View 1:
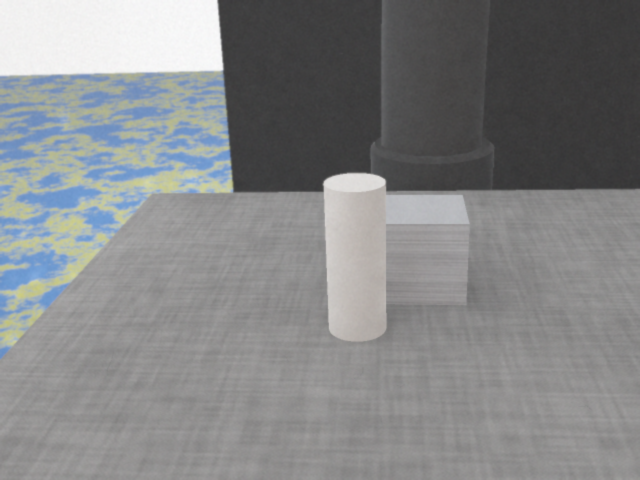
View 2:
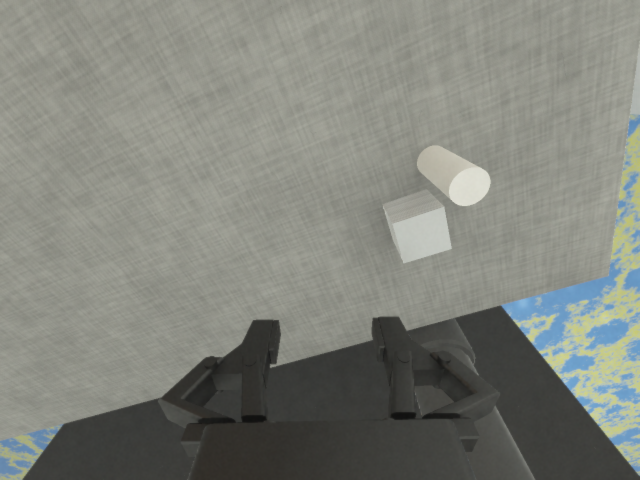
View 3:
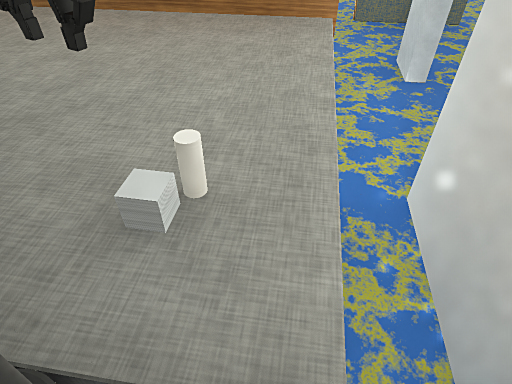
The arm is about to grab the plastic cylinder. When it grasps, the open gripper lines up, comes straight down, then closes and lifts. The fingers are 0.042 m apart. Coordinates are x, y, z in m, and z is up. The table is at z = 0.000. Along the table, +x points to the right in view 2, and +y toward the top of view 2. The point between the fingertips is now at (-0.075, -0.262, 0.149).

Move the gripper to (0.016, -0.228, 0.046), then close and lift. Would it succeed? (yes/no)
yes
